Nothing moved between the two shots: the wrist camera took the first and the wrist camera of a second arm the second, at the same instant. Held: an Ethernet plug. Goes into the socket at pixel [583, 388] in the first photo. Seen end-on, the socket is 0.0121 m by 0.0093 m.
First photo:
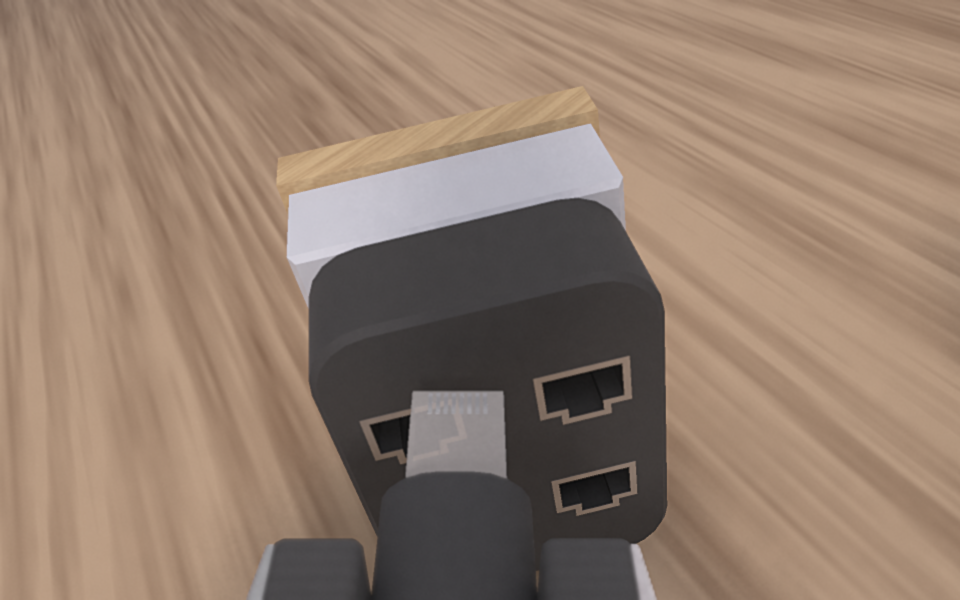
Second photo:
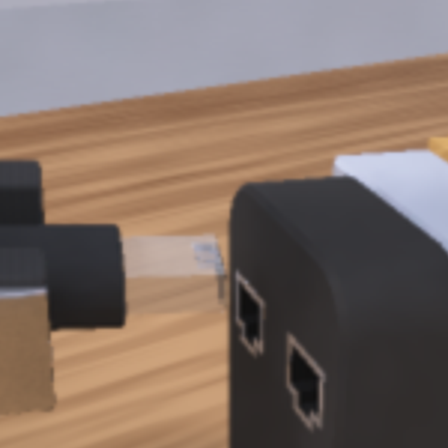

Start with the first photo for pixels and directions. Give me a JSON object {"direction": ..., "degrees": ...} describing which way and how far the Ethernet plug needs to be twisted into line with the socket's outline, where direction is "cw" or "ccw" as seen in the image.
{"direction": "ccw", "degrees": 9.7}
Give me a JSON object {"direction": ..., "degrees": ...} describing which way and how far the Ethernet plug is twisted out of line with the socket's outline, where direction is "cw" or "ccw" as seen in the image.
{"direction": "cw", "degrees": 9.7}
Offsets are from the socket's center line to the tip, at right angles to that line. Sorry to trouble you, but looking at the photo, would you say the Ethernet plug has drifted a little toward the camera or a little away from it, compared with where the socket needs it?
toward
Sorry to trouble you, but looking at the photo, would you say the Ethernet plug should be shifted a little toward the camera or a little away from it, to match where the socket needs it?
away
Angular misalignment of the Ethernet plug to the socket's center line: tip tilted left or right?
right
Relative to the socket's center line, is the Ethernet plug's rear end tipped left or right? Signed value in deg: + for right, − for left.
-9.3
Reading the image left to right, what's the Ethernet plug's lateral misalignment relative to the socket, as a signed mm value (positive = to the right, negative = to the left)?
-17.5 mm
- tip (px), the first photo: [458, 407]
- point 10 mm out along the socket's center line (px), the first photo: [603, 440]
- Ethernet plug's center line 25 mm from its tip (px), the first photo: [454, 584]
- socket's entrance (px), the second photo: [304, 379]
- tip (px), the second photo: [220, 272]
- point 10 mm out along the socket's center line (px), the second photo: [240, 389]
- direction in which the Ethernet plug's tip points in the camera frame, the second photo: [0.97, -0.06, 0.25]
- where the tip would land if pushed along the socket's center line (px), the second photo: [265, 267]
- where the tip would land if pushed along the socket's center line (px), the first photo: [450, 368]
